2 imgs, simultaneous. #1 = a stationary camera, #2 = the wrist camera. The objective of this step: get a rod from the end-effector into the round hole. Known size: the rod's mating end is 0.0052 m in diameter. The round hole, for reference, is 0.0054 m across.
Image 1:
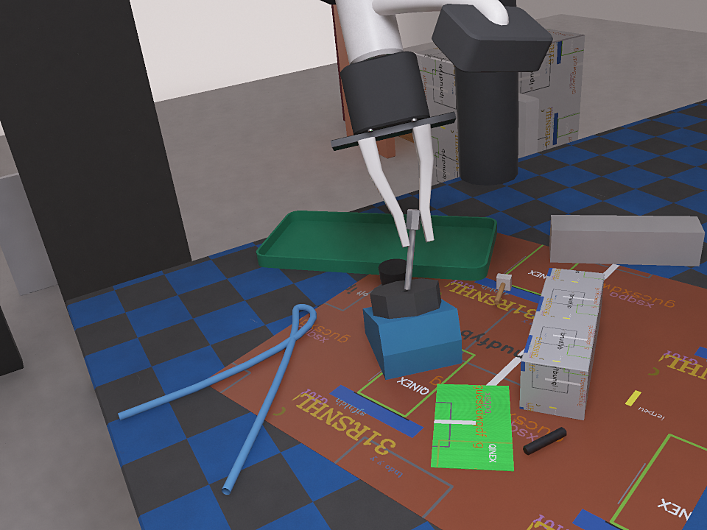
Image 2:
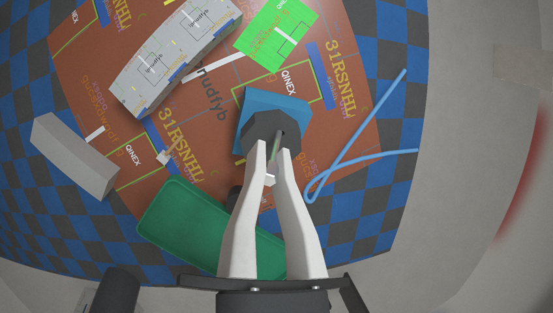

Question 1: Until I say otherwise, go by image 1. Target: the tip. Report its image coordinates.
[407, 289]

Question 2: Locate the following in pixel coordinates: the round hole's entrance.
[403, 291]

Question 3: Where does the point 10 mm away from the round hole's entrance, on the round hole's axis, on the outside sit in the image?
[401, 279]

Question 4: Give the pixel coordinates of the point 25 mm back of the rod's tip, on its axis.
[410, 257]

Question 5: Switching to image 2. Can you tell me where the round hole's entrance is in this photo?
[281, 133]

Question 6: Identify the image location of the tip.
[279, 132]

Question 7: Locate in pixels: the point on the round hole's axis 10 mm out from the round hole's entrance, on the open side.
[282, 140]

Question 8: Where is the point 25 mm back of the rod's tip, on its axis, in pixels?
[275, 148]

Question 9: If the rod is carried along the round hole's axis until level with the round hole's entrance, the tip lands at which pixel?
[278, 131]

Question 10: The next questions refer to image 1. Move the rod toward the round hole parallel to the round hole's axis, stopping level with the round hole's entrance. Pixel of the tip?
[407, 291]

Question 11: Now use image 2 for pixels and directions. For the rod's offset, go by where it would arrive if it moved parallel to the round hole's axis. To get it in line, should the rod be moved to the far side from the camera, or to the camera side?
To the far side from the camera, 3.0 mm.

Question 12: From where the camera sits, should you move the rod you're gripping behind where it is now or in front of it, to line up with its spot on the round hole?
Behind

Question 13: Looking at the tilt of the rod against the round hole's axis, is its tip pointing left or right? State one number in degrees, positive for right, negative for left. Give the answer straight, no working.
11

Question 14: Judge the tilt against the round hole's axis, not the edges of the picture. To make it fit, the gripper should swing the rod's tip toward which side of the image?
Left

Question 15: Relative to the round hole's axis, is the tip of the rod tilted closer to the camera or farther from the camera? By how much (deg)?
8 deg farther

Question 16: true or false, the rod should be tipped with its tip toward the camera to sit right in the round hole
true

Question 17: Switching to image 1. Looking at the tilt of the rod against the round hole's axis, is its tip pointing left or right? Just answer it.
Left

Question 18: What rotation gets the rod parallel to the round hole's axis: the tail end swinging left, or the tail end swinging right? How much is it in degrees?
14 deg left
